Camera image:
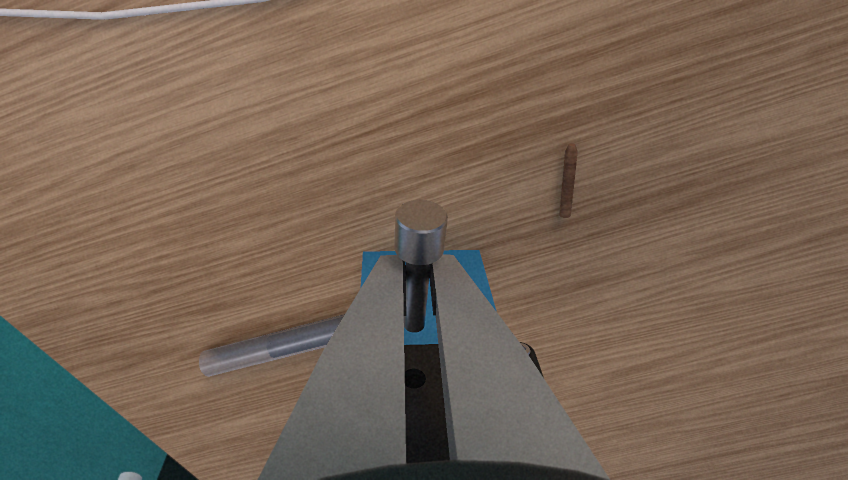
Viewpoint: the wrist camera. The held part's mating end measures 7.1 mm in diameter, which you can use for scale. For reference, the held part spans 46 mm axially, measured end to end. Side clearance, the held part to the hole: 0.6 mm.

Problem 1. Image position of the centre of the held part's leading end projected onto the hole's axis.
[414, 341]
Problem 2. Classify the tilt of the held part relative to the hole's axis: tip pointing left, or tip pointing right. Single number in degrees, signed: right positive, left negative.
-1.4
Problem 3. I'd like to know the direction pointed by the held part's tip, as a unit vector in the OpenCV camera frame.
[-0.04, 0.73, 0.68]
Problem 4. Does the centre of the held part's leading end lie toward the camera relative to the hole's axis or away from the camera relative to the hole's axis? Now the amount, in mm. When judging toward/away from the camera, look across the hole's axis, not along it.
away, 7 mm
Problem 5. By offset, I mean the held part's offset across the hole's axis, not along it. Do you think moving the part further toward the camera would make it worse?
No
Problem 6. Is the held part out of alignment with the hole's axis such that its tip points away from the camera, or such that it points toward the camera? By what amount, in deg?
away, 7.2 degrees
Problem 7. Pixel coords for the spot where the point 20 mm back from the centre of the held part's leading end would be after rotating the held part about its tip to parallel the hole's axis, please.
[415, 276]
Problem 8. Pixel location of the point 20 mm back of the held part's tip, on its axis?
[416, 282]
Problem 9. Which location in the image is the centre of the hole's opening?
[413, 378]
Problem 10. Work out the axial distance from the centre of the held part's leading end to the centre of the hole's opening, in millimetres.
18 mm
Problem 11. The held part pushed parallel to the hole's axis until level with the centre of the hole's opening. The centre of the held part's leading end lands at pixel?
[413, 360]
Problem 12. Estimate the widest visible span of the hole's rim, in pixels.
24 px
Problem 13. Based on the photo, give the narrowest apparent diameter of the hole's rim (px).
20 px
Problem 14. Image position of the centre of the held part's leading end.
[414, 323]
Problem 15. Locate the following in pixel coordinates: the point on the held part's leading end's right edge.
[424, 324]
